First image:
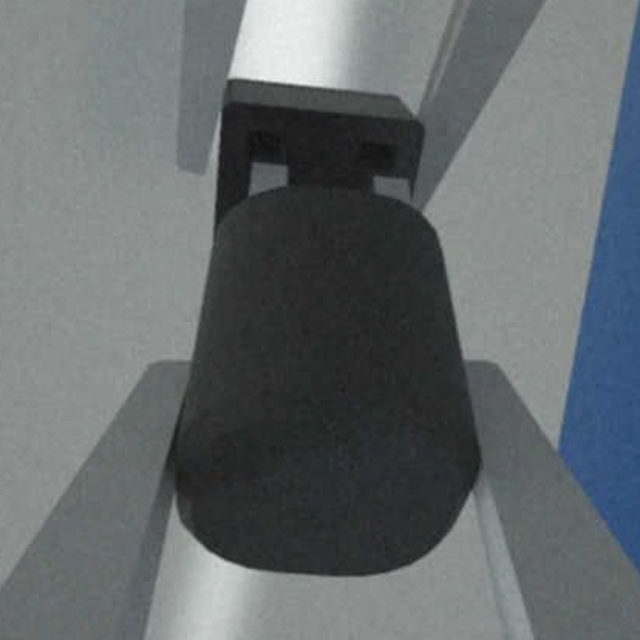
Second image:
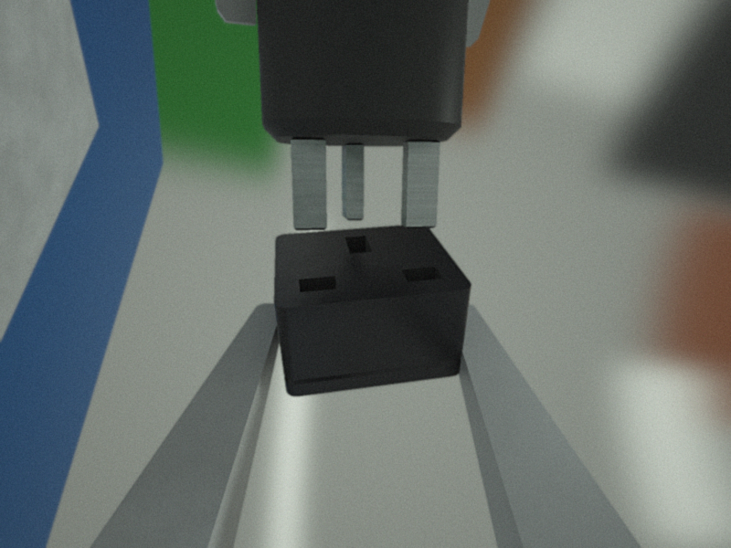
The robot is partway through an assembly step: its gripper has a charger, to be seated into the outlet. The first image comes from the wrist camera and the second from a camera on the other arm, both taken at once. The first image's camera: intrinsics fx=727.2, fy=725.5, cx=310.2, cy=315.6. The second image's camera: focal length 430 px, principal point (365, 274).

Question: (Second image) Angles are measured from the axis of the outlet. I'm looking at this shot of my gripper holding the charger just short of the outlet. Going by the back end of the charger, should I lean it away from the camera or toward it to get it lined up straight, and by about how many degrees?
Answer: Toward the camera, 16°

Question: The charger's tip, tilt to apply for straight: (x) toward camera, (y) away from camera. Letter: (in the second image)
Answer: y

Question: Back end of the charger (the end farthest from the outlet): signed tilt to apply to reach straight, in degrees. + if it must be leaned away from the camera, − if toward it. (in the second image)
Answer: -16°

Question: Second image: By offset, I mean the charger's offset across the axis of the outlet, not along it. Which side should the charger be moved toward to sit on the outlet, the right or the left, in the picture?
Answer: right

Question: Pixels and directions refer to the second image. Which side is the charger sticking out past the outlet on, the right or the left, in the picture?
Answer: left

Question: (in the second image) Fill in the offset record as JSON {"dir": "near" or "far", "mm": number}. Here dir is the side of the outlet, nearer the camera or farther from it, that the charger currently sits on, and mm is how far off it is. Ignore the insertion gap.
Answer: {"dir": "far", "mm": 1.6}

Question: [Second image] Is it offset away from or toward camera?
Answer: Away

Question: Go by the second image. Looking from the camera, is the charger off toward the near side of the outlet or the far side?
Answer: Far side
